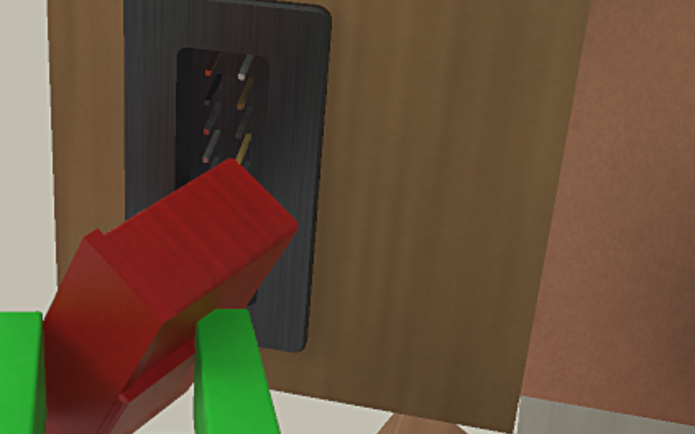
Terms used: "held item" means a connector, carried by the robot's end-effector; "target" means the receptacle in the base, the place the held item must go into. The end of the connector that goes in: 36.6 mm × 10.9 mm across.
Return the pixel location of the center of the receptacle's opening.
(218,182)
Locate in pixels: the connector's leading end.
(207,282)
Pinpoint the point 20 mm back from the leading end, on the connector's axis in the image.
(86,366)
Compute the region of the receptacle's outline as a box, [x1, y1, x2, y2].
[172, 46, 270, 307]
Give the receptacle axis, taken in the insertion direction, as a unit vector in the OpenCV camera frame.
[0.27, -0.43, 0.86]
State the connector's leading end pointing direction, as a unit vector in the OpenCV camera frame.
[0.69, -0.34, 0.64]
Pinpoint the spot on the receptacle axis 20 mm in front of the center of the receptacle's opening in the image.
(182,272)
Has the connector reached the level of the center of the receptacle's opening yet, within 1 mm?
No
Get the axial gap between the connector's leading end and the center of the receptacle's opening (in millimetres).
17 mm
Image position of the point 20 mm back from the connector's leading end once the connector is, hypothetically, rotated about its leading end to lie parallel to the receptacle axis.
(165,395)
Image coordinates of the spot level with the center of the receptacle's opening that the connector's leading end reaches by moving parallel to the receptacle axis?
(235,207)
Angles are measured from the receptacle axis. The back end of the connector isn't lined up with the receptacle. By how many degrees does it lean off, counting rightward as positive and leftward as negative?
-26°
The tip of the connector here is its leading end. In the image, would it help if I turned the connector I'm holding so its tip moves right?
No
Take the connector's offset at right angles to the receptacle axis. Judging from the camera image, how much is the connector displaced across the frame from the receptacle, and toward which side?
3 mm toward the right
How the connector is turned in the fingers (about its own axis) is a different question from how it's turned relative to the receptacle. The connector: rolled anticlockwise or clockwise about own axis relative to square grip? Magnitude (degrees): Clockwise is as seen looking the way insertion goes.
Clockwise, 25 deg
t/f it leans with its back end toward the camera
false
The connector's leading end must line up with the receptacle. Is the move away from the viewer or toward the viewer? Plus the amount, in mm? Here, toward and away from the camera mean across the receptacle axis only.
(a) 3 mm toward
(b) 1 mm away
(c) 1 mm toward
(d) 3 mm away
a
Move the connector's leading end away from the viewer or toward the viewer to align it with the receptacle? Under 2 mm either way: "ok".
Toward
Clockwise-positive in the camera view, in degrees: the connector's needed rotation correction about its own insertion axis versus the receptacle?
-26°
